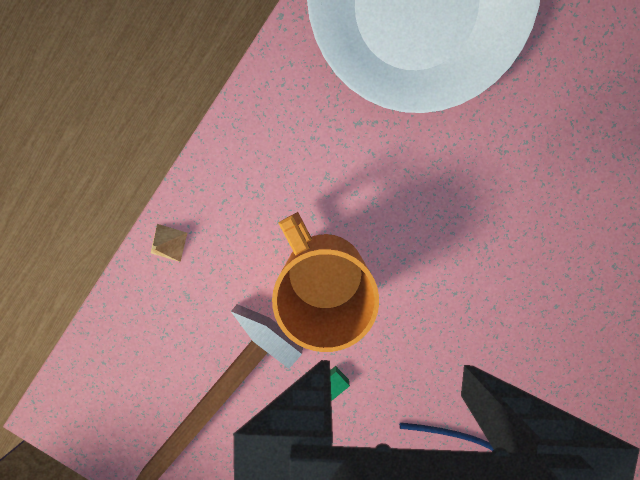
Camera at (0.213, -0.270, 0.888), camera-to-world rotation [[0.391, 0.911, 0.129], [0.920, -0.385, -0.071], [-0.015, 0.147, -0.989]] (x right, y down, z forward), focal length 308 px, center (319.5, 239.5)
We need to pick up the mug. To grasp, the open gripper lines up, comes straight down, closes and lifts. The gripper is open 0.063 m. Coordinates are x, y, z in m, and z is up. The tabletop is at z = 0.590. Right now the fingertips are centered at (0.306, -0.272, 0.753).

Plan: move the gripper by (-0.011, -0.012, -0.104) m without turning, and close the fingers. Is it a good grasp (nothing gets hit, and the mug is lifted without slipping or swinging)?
Yes

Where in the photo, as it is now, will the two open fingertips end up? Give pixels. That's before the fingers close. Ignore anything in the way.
(308, 294) and (386, 296)

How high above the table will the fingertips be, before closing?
0.059 m
